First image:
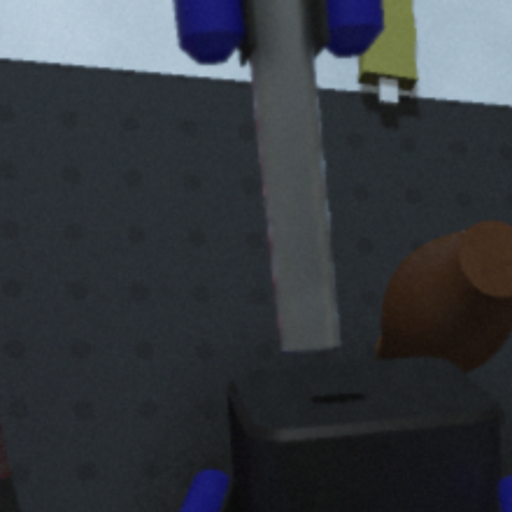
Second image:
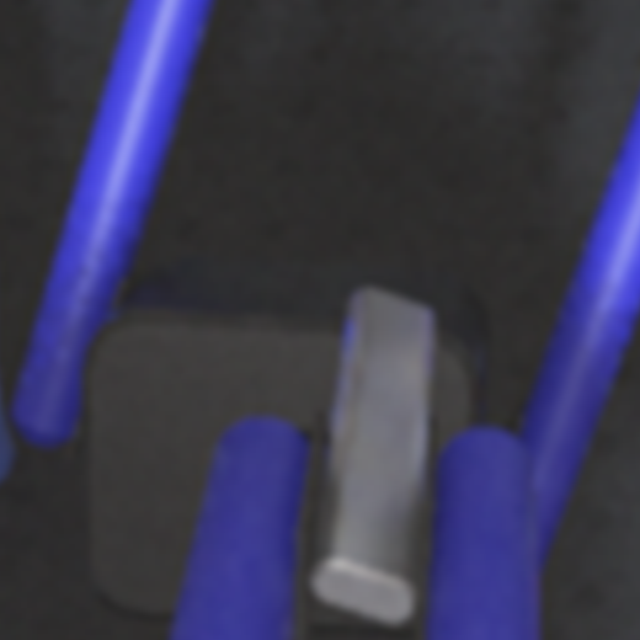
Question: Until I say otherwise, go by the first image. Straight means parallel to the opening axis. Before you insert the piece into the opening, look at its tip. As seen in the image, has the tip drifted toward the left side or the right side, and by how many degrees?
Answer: The right side, 4 degrees
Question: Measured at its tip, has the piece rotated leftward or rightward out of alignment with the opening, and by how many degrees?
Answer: Rightward, 4°
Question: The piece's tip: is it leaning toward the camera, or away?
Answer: toward
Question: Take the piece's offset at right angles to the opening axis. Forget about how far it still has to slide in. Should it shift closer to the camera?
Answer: No
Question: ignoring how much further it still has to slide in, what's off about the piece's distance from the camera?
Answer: it's too close
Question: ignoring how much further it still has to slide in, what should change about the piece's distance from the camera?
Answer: make it farther
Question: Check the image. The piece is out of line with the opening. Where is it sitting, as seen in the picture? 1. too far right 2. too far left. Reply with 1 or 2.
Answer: 2
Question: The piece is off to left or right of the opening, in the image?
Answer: Left
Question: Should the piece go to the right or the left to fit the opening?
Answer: It should go to the right.
